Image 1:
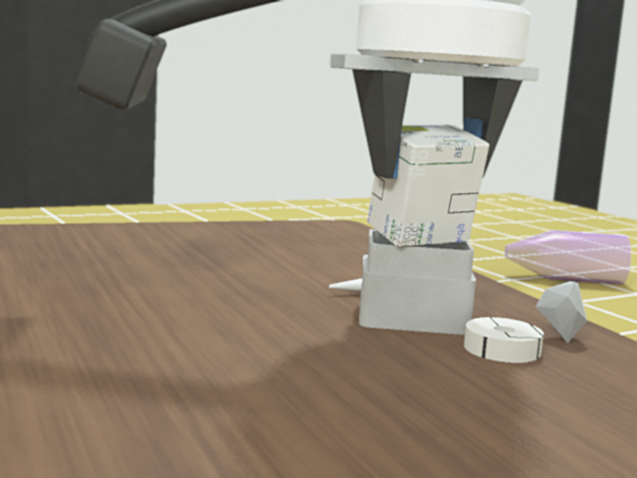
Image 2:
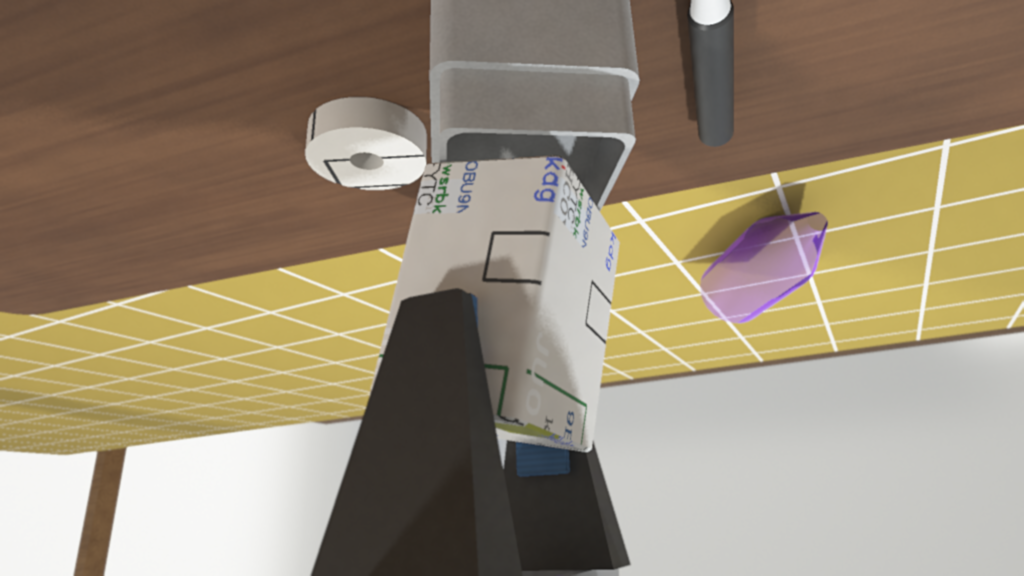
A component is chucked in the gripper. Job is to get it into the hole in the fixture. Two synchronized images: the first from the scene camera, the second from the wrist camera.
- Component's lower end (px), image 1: (417, 231)
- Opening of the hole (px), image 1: (419, 239)
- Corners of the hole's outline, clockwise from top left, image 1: (372, 229), (463, 236), (471, 251), (372, 243)
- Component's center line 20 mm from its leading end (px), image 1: (425, 191)
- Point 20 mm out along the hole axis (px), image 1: (423, 197)
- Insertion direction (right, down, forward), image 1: [-0.06, 0.98, 0.20]
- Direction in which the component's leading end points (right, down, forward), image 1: [-0.12, 0.91, 0.39]
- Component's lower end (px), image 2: (529, 205)
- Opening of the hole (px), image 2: (525, 192)
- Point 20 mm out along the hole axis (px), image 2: (529, 279)
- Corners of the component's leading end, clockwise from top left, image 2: (426, 163), (561, 155), (618, 241), (506, 241)
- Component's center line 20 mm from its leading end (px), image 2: (513, 294)
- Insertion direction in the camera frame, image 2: [-0.03, -0.93, 0.36]
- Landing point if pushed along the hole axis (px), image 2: (528, 189)
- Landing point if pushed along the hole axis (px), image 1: (416, 239)
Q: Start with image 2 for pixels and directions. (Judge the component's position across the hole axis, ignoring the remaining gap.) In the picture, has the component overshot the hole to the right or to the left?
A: It has overshot to the right.
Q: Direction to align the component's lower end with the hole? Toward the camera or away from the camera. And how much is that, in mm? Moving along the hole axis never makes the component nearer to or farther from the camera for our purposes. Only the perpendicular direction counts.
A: 1.2 mm away
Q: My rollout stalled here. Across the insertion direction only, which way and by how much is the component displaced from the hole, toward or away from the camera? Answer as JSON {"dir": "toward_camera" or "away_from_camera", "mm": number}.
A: {"dir": "toward_camera", "mm": 1.2}
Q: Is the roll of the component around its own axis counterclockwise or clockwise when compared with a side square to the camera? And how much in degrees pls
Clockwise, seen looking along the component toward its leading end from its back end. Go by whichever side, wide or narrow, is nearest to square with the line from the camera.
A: 26.9 degrees counterclockwise
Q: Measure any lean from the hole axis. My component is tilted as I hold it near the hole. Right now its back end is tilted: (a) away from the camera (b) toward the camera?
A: a
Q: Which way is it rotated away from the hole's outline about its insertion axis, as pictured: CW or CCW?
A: CCW
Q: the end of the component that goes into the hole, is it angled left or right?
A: right
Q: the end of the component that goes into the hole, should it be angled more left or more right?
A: left
